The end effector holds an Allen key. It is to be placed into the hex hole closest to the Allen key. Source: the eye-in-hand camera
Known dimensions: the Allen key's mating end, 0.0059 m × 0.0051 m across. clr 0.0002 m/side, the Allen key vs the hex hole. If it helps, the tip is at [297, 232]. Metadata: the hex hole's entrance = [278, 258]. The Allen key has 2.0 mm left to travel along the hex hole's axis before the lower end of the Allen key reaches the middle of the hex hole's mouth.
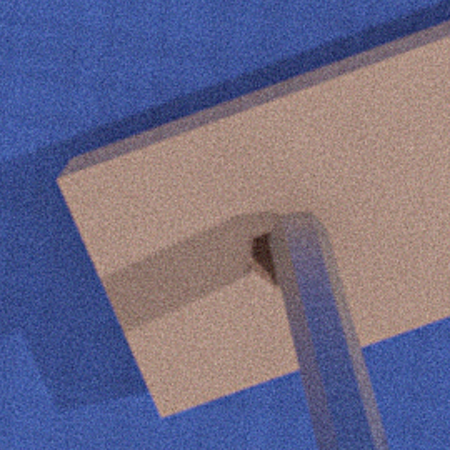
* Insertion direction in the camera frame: [-0.03, -0.28, 0.96]
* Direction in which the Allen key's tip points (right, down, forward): [-0.22, -0.53, 0.82]
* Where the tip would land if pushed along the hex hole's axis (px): [298, 226]
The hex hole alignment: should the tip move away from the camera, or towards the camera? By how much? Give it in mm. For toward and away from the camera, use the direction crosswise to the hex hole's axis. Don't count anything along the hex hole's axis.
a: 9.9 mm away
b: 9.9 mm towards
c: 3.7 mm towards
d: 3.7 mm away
d
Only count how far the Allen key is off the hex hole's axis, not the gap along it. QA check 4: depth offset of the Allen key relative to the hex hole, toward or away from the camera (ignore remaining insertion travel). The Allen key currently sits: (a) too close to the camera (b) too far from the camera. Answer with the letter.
a
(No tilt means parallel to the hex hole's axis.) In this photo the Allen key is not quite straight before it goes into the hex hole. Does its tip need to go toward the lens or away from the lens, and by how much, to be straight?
Away from the lens, 13.8°
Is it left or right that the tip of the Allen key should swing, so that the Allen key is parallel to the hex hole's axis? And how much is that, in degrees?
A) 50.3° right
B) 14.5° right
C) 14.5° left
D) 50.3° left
B
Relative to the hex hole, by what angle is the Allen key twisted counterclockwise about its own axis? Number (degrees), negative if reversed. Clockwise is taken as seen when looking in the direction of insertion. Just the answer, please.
-15.7
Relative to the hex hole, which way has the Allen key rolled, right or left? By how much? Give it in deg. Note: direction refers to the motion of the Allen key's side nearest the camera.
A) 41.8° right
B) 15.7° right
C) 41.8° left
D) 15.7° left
B
